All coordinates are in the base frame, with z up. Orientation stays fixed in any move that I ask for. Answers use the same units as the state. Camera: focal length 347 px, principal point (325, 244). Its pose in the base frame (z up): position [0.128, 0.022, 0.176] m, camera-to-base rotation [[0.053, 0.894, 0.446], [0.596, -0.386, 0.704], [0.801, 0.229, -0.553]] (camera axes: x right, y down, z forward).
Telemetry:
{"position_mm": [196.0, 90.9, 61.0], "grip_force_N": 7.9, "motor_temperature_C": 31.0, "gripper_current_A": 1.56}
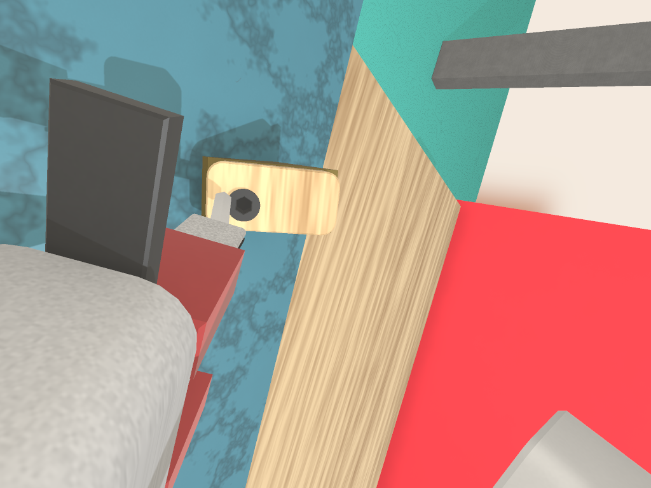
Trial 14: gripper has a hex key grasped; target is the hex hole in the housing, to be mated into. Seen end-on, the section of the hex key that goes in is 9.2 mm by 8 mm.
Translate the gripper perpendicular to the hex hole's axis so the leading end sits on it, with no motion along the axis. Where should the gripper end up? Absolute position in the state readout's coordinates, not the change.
[201.2, 97.8, 68.2]
